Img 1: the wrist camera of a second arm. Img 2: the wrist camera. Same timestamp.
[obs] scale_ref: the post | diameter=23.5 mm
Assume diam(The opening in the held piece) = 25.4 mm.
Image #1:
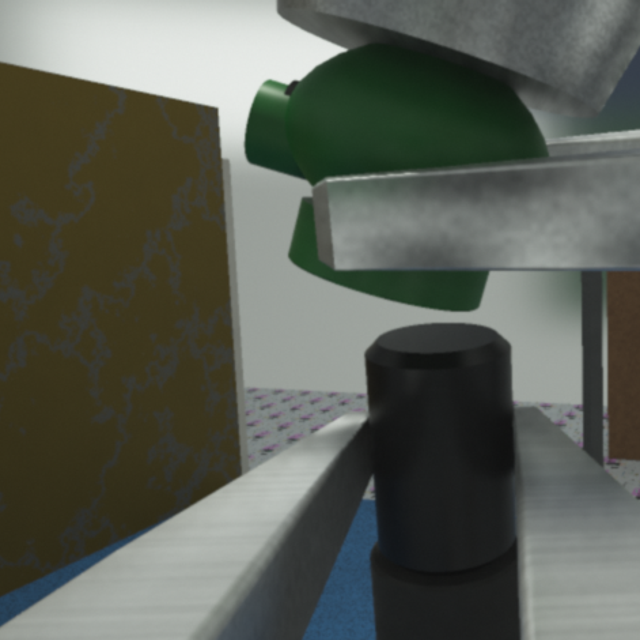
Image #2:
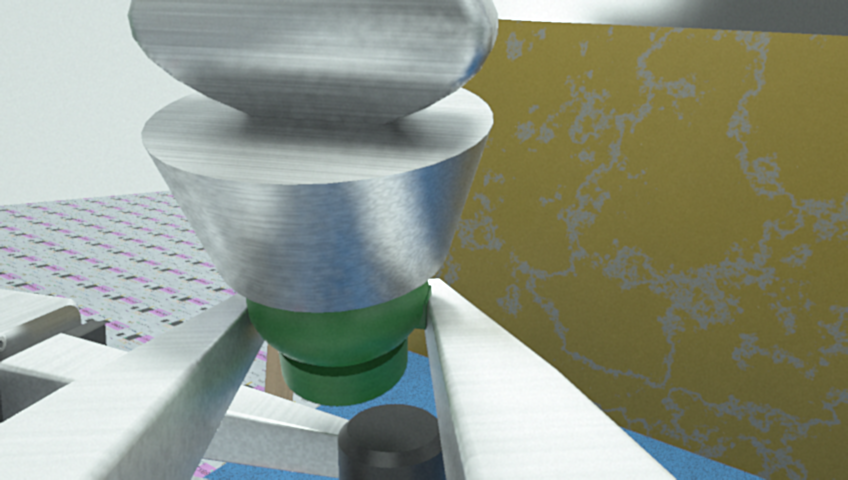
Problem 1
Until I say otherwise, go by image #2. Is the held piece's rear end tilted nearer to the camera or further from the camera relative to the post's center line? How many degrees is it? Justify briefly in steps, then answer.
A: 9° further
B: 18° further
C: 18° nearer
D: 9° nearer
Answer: If it were straight, the held piece would be seen about 66° from end-on
It's seen about 48° from end-on
Its rear end leans 66 - 48 = 18° nearer to the camera, so its leading end points further from the camera
=> C
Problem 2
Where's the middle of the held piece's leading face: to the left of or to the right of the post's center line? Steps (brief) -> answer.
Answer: Leading end at (345, 360), post at (393, 426)
Gap along the axis ≈ 11.4 mm
Pushed straight on, it lands at (347, 407)
Its miss has a component of 45.8 px to the left
Scale that way ≈ 4.6 px/mm
Offset = 45.8 / 4.6 = 10.0 mm
=> left
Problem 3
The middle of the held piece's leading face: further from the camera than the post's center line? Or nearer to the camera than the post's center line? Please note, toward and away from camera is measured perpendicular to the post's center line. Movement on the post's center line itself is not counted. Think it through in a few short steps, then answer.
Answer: Image #2: leading end at (345, 360), post at (393, 426)
Image #1: leading end at (385, 281), post at (437, 336)
Let g be the gap along the axis, d the offset away from image #2's camera, and s the offset to the right in image #2
s ≈ -10.0 mm
In image #2 it looks 14.1 mm out along the axis: 0.87 g + 0.5 d + 0.02 s = 14.1
In image #1 it looks -7.0 mm across the axis (right is positive): -0.98 d - 0.18 s = -7.0
Solving: g = 11.3 mm, d = 9.0 mm
=> further
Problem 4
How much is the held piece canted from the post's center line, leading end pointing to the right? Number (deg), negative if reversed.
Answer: 2
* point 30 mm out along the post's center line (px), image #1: (428, 144)
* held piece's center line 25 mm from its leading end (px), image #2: (337, 265)
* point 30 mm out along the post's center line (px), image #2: (391, 290)
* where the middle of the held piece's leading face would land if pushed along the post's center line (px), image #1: (390, 358)
